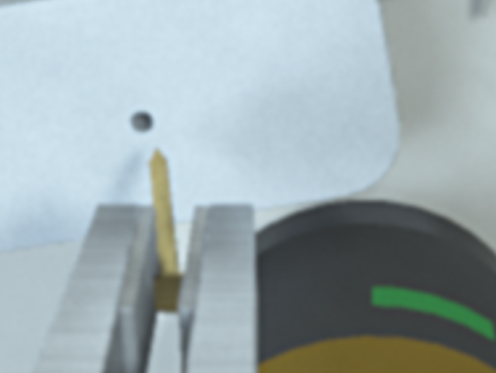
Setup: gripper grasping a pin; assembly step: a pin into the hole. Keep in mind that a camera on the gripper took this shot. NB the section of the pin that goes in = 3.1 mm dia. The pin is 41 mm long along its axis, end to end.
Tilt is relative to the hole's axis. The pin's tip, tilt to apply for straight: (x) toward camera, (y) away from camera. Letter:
y

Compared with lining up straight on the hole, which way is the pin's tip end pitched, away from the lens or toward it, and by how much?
Toward the lens, 2°

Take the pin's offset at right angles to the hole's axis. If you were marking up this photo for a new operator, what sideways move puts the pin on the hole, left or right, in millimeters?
Left, 3.3 mm

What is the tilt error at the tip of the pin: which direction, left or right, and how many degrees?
Left, 9°

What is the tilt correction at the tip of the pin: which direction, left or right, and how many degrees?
Right, 9°

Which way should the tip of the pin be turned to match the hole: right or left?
Right
